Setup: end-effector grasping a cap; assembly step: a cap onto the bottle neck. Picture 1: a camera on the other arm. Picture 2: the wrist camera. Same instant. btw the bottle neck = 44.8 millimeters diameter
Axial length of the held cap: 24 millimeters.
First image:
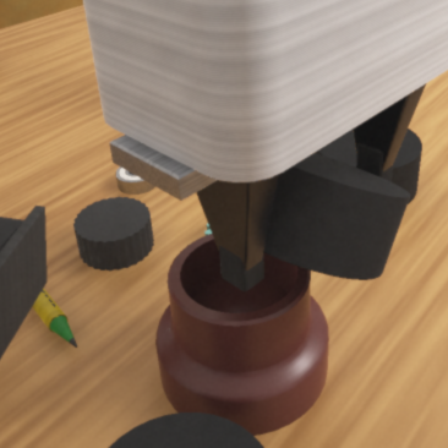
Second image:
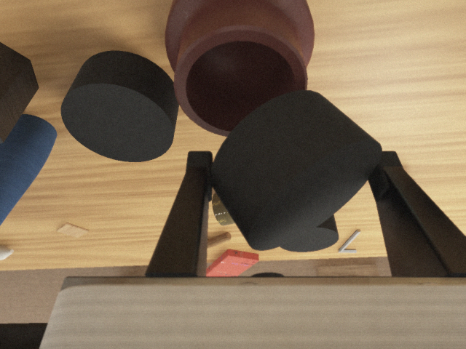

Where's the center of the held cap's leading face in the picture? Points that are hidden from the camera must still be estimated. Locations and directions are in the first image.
[302, 243]

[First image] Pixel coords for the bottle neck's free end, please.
[238, 270]

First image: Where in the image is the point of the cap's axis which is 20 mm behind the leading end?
[323, 180]

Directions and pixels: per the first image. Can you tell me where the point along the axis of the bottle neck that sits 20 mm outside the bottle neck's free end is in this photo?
[236, 218]

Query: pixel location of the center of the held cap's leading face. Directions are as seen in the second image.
[272, 151]

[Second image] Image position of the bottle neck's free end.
[240, 93]

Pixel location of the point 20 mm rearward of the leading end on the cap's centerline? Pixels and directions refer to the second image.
[307, 192]

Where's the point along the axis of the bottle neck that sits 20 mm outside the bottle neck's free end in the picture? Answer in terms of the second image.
[241, 136]

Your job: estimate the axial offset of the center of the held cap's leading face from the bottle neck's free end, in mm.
12 mm

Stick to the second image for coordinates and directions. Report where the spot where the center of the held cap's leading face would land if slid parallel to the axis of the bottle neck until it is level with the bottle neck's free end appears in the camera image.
[269, 127]

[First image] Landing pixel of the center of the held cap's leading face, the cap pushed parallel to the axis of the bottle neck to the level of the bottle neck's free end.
[301, 274]

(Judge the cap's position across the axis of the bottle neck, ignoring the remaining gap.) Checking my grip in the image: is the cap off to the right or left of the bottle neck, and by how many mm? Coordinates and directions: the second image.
Right, 10 mm

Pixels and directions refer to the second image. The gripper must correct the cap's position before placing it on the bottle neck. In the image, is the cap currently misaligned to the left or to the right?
To the right

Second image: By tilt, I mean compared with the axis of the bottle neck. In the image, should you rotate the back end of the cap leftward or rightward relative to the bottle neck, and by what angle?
Leftward, 29.2°

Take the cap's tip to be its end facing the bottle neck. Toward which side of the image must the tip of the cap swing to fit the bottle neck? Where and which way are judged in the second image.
Right

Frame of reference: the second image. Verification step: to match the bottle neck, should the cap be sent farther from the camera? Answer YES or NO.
NO

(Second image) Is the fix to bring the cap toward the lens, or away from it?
Toward the lens, 17 mm.

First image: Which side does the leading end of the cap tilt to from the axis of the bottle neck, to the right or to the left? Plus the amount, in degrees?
left, 19.0 degrees

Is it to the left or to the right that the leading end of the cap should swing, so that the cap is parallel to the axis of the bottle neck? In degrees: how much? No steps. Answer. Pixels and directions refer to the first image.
right, 19.0 degrees
